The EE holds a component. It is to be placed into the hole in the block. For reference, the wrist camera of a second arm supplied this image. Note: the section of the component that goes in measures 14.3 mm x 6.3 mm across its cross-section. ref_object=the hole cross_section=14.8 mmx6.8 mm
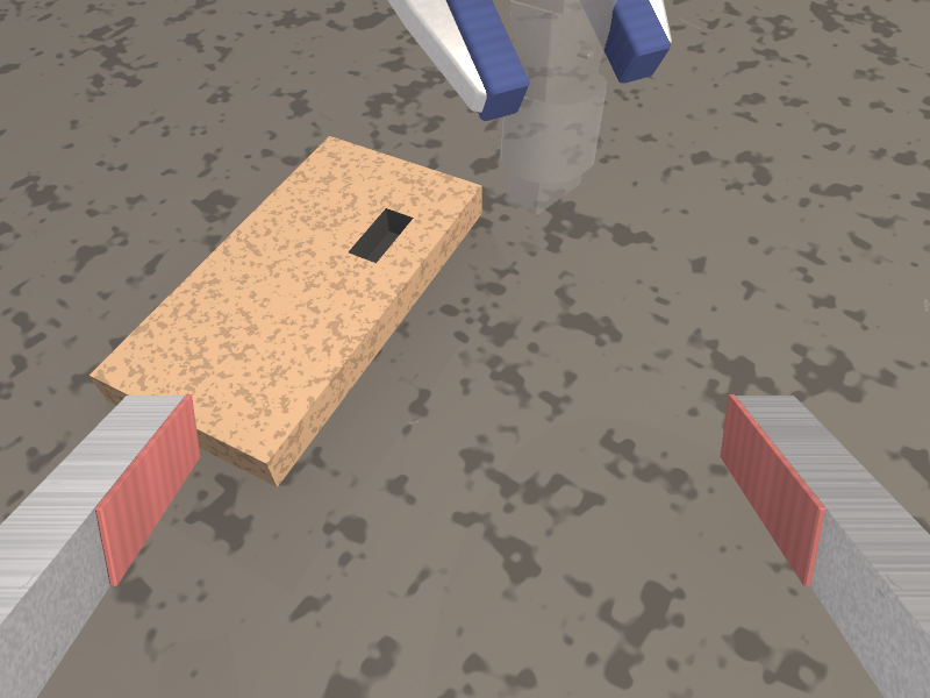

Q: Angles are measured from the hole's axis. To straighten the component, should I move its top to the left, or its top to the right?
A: Top to the left

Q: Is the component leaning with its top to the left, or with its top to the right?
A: Top to the right

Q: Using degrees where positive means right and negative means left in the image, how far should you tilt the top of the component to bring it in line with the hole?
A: -4°

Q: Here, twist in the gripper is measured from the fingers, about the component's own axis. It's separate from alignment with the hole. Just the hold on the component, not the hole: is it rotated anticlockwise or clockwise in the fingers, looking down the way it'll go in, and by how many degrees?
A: Anticlockwise, 29°

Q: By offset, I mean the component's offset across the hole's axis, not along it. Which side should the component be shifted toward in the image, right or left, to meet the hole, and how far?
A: Left, 31 mm

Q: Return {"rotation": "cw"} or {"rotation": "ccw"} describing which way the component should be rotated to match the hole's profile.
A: {"rotation": "ccw"}

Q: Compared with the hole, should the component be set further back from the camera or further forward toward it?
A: Further back

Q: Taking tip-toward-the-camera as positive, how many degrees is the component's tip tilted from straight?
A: 11 degrees

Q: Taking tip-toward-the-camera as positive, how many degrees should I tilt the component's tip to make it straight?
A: -11 degrees

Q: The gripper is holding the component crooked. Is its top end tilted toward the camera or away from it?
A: away
